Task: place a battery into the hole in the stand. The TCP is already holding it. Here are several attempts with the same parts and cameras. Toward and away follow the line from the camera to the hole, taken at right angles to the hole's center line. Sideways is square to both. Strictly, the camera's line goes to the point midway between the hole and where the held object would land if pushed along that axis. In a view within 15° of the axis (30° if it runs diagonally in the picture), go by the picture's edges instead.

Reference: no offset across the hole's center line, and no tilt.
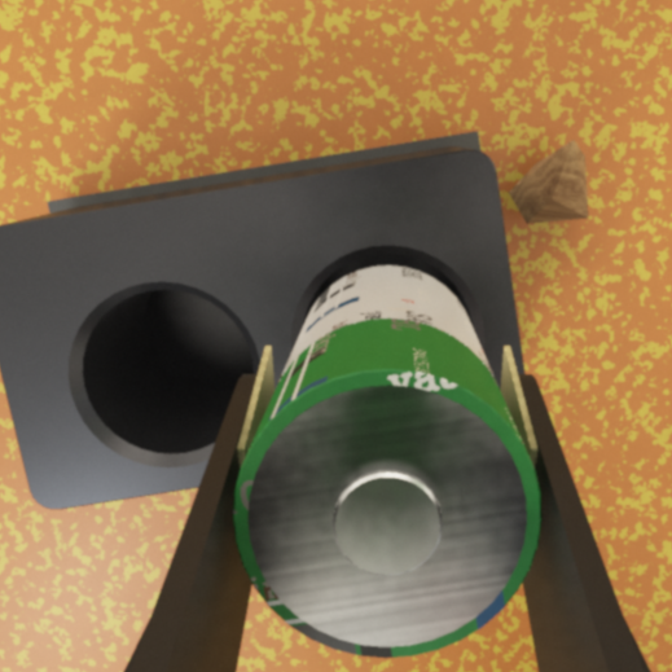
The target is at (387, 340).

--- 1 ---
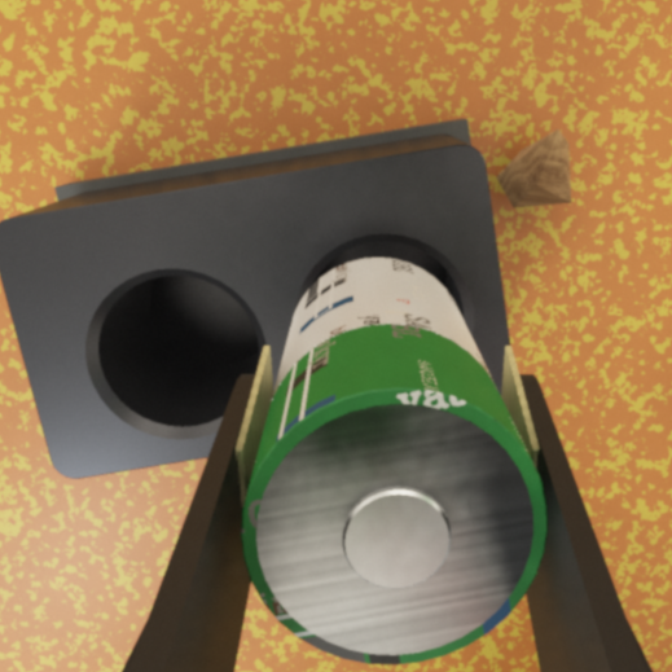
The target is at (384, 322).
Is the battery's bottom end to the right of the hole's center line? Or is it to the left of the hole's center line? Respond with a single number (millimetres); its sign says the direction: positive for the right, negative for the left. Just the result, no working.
-1.6
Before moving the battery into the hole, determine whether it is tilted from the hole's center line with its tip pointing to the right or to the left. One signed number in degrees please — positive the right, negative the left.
-1.5
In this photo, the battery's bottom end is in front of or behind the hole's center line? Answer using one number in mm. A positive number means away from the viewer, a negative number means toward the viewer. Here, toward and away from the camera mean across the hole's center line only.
-1.9
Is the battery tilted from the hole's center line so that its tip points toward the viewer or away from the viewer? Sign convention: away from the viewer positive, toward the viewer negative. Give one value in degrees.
-0.2
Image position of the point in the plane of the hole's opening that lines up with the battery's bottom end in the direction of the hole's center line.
(376, 314)
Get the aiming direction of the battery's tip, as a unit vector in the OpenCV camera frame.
[-0.06, -0.20, 0.98]

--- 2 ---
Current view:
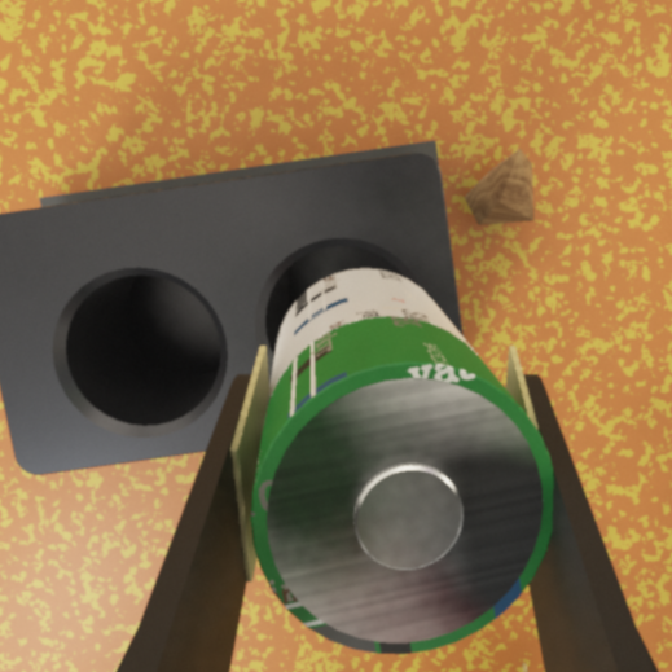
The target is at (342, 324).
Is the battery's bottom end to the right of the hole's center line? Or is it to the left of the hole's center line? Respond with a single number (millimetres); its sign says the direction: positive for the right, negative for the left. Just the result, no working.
5.6
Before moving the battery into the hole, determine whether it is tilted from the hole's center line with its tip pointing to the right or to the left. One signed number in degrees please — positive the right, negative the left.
-6.2
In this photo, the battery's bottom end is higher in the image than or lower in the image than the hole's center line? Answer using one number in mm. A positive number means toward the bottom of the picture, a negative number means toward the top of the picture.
0.3
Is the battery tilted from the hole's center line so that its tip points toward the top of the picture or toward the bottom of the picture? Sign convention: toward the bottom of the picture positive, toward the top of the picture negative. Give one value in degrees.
-0.3
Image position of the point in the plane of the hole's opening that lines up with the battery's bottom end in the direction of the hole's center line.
(367, 326)
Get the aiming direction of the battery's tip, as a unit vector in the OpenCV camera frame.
[-0.12, -0.12, 0.99]

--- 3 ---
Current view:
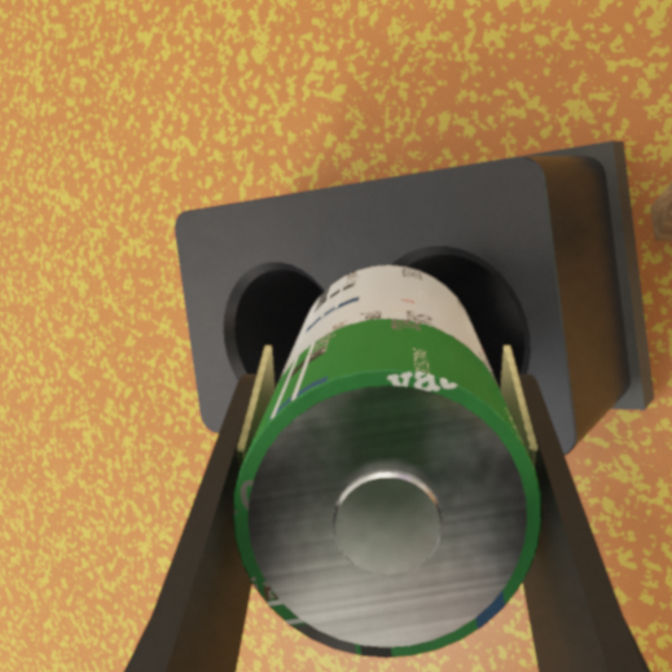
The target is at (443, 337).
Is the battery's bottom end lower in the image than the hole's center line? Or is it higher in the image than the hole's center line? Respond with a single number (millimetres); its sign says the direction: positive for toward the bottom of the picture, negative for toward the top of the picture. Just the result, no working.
-1.9
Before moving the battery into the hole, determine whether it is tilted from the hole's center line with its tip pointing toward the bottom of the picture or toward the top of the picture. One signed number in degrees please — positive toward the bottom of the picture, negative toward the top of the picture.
-15.9
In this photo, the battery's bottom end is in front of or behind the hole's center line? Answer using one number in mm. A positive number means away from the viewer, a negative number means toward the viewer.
1.4
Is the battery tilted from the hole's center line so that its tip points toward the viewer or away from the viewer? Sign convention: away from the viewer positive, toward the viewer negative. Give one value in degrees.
28.6
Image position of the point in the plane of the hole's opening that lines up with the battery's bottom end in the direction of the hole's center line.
(434, 331)
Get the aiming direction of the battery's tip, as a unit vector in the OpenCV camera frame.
[-0.01, -0.14, 0.99]

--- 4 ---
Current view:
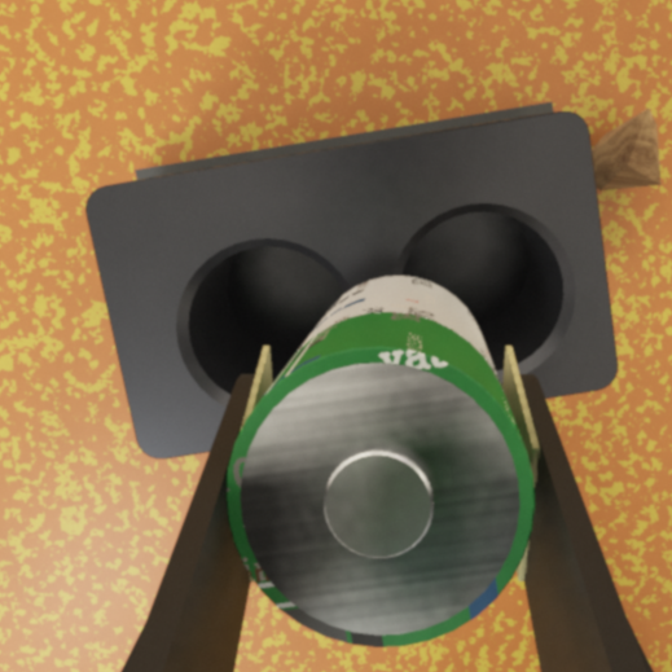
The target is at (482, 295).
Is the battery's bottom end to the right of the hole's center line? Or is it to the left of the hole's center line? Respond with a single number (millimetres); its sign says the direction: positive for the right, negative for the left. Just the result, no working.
-17.6
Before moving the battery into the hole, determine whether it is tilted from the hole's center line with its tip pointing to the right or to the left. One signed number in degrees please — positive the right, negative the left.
2.8
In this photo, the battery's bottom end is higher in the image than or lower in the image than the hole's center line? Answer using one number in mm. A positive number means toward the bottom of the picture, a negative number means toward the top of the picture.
9.6
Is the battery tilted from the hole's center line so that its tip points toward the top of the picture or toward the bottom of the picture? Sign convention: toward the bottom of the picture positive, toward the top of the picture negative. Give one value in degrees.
4.0
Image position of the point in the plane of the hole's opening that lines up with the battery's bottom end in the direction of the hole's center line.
(397, 341)
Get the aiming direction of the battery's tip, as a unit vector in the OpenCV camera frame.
[0.04, -0.07, 1.00]
